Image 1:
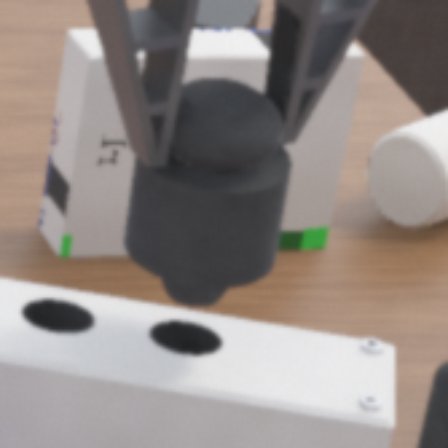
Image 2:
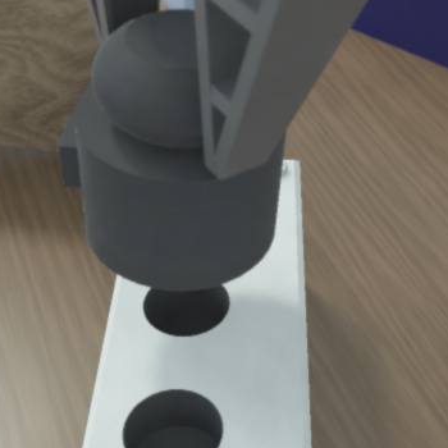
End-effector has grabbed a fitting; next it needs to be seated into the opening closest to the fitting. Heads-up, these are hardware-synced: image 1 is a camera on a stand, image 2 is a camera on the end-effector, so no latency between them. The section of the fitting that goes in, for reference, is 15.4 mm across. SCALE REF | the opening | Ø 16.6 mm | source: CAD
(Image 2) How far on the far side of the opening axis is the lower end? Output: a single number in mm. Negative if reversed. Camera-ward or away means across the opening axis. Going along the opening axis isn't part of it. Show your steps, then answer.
Image 2: lower end at (181, 263), opening at (186, 303)
Image 1: lower end at (192, 293), opening at (185, 337)
Let g be the gap along the axis, d the offset away from image 2's camera, and s the offset to the right in image 2
s ≈ -0.3 mm
In image 2 it looks 7.2 mm out along the axis: 0.68 g + 0.73 d = 7.2
In image 1 it looks -0.2 mm across the axis (right is positive): 0.99 d + 0.16 s = -0.2
Solving: g = 10.8 mm, d = -0.2 mm
Final answer: -0.2
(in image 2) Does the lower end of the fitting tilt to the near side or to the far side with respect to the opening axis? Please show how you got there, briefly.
Lower end at (181, 263)
30 mm back along its center line: (182, 132)
If it were straight, that would be at (169, 129)
The difference has a component of 3.6 px to the near side
At about 3.65 px/mm, that's 3.6 / 3.65 = 1.0 mm
Its top leans asin(1.0 / 30) = 2° that way, so its lower end points to the far side
Final answer: far side
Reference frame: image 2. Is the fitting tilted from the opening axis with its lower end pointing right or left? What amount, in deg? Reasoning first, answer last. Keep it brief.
Lower end at (181, 263)
30 mm back along its center line: (182, 132)
If it were straight, that would be at (169, 129)
The difference has a component of 12.5 px right
At about 6.33 px/mm, that's 12.5 / 6.33 = 2.0 mm
Its top leans asin(2.0 / 30) = 4° that way, so its lower end points left
Final answer: 4 degrees left
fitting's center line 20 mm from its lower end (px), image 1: (205, 211)
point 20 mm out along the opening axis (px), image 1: (200, 255)
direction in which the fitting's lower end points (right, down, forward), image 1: [-0.11, 0.78, 0.61]
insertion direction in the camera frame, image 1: [-0.14, 0.82, 0.56]
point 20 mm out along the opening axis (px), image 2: (179, 225)
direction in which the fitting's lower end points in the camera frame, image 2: [-0.07, 0.75, 0.66]
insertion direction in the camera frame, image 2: [0.00, 0.77, 0.64]
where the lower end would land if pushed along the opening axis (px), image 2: (184, 304)
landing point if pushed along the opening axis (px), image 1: (185, 337)
